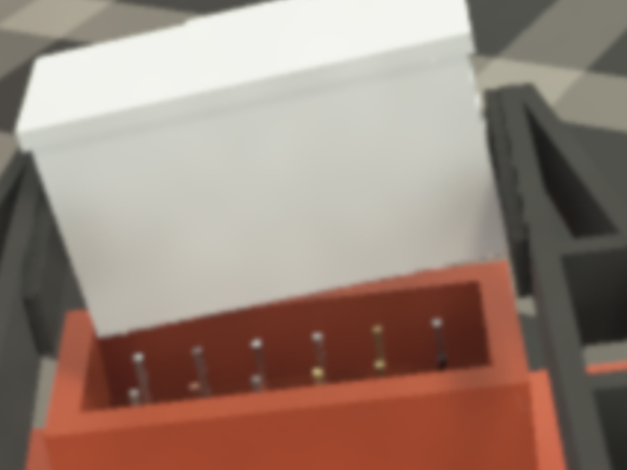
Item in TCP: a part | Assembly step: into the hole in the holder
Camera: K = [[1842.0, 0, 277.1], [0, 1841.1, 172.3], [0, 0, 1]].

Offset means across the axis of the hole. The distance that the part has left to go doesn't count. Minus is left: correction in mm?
-3.0 mm

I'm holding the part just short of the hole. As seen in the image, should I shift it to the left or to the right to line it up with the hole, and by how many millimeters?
To the left, 3.0 mm

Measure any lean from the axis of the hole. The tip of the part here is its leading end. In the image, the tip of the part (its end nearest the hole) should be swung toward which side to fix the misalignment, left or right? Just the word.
left

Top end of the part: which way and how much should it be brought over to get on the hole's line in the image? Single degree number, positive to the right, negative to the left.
5.7°

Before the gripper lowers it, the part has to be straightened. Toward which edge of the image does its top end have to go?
Right

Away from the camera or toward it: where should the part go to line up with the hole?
Toward it

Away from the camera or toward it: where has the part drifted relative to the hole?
Away from it

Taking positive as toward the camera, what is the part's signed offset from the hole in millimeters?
-1.1 mm
